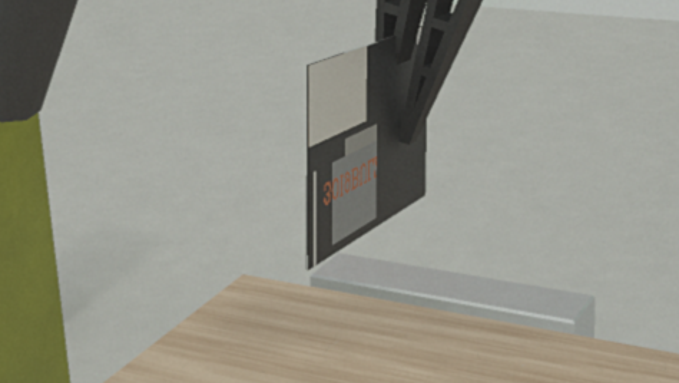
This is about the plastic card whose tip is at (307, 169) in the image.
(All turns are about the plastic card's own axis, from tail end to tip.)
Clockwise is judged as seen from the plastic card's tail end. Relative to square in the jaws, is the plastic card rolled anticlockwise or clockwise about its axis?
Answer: clockwise
